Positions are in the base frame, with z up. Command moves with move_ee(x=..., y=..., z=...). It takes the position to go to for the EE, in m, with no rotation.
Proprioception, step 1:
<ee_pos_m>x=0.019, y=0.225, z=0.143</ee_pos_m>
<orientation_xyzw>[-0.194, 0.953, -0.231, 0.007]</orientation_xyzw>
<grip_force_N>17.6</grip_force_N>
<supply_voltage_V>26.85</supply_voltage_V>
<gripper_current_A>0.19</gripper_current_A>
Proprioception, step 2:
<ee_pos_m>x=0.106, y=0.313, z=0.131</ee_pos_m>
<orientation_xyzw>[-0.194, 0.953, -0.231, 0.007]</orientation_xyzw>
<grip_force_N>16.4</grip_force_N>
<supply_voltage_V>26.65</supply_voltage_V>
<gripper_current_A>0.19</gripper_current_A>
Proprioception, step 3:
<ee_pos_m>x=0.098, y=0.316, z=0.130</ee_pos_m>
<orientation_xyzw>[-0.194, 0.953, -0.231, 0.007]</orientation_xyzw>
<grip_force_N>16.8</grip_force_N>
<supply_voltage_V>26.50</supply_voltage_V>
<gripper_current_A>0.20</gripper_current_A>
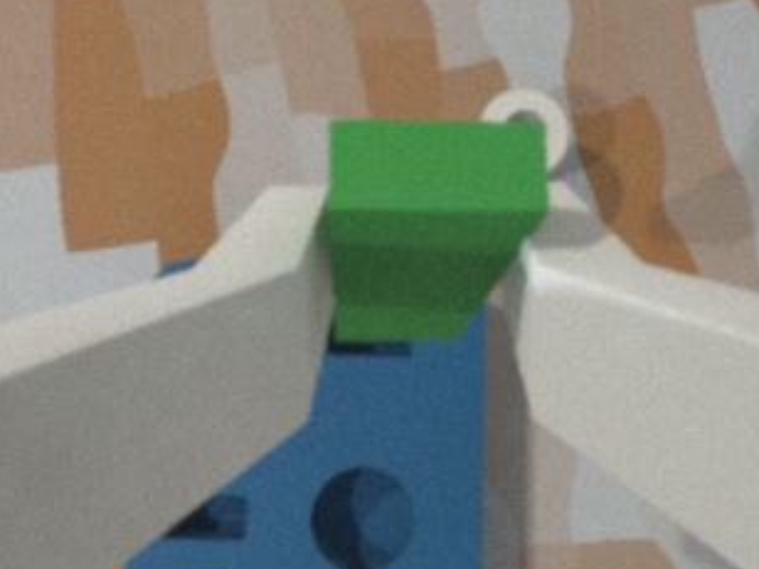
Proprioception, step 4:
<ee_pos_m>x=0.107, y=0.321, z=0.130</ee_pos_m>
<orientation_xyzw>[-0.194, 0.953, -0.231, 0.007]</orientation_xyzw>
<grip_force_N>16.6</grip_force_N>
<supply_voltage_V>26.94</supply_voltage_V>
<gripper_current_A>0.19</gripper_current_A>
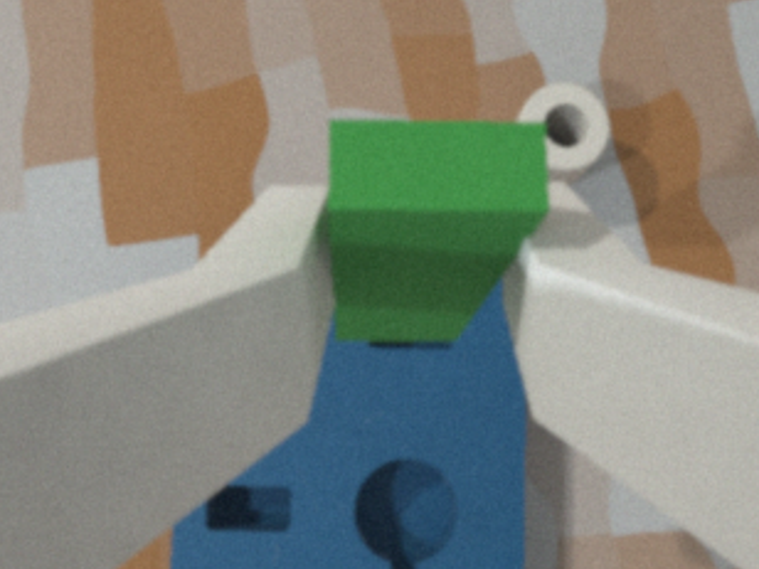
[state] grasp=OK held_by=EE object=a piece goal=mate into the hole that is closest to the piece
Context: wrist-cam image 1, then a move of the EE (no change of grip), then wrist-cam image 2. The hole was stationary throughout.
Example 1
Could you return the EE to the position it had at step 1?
move_ee(x=0.019, y=0.225, z=0.143)
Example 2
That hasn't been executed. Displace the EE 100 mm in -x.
move_ee(x=0.007, y=0.321, z=0.130)
